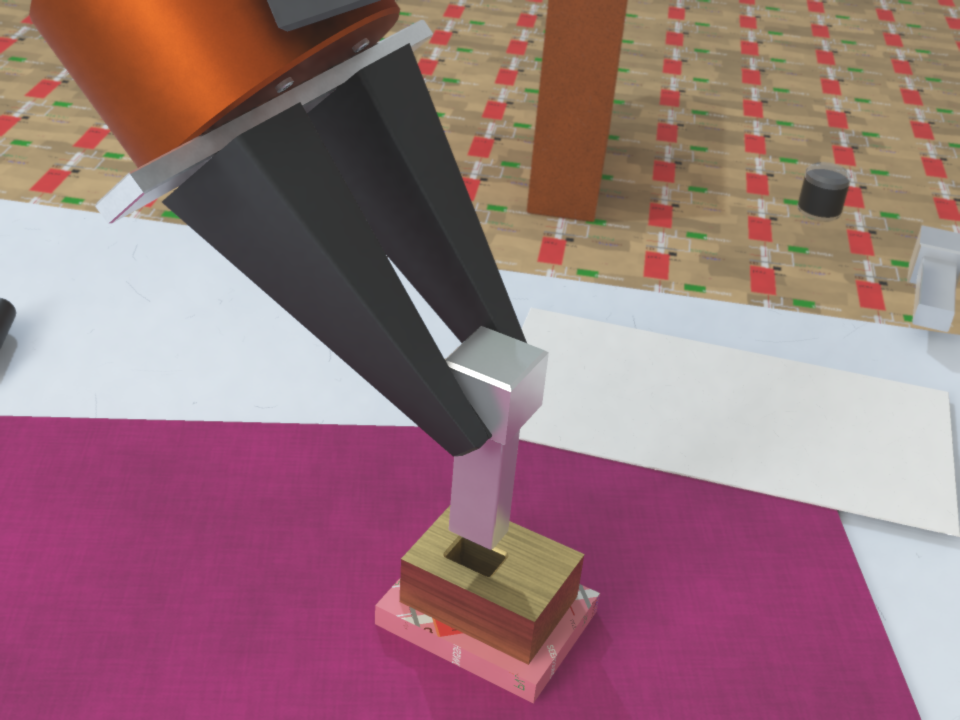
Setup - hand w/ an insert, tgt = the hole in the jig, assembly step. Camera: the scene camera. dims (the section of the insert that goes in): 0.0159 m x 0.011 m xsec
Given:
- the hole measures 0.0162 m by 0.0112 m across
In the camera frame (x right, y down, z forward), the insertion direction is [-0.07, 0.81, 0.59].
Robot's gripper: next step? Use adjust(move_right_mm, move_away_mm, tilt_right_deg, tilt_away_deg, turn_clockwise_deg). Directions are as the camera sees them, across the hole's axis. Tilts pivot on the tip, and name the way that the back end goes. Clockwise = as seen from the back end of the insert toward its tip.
adjust(0.0, 0.0, 0, 0, 0)
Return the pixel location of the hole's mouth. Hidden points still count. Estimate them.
(476, 554)
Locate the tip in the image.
(478, 529)
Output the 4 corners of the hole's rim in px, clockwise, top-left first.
(463, 534), (507, 554), (489, 575), (444, 555)
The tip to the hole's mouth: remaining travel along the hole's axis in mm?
10.9 mm
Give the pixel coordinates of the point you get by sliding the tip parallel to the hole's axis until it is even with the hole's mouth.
(476, 554)
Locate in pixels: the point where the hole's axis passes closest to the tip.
(478, 529)
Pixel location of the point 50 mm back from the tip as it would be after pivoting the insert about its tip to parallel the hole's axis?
(490, 402)
